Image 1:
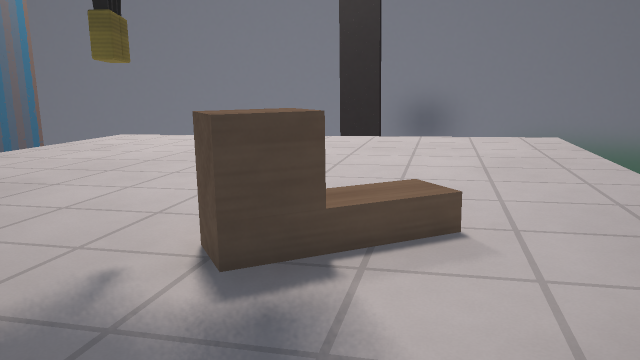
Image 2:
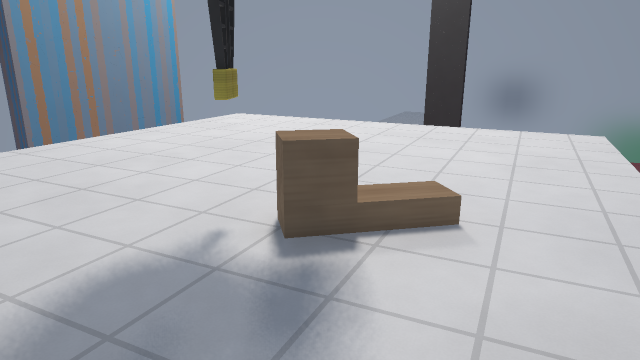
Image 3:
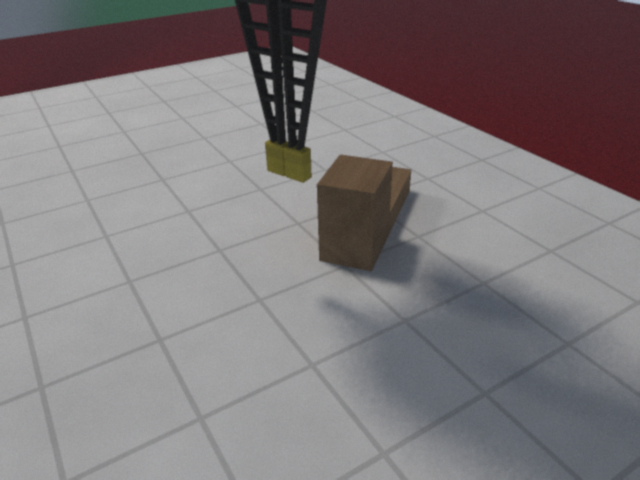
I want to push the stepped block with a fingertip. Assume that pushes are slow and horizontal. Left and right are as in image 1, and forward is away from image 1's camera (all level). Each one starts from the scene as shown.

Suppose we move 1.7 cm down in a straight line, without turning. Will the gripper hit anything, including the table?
No

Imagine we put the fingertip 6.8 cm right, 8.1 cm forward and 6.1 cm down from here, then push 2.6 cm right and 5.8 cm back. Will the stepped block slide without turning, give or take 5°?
No

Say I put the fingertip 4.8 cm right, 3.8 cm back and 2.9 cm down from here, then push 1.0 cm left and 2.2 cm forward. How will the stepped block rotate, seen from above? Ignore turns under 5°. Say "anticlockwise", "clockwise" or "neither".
clockwise

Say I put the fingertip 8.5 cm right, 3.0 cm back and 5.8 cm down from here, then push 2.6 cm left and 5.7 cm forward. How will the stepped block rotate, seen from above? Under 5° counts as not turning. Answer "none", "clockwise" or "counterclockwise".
counterclockwise

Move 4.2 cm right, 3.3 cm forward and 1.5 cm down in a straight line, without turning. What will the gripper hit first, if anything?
Nothing

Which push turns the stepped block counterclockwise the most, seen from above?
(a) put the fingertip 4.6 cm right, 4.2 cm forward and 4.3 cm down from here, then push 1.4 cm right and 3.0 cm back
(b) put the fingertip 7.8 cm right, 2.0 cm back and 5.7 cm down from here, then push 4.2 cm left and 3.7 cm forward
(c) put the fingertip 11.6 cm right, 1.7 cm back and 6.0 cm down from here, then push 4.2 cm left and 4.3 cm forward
(c)

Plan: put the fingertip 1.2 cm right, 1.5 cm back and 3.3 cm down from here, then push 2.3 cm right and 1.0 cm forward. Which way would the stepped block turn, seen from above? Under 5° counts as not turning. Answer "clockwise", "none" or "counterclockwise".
none

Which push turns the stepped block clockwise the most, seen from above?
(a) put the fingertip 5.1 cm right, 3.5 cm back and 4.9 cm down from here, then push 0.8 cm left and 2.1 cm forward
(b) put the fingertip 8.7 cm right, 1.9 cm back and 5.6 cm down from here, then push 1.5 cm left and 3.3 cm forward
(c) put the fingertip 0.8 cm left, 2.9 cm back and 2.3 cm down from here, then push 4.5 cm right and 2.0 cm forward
(a)
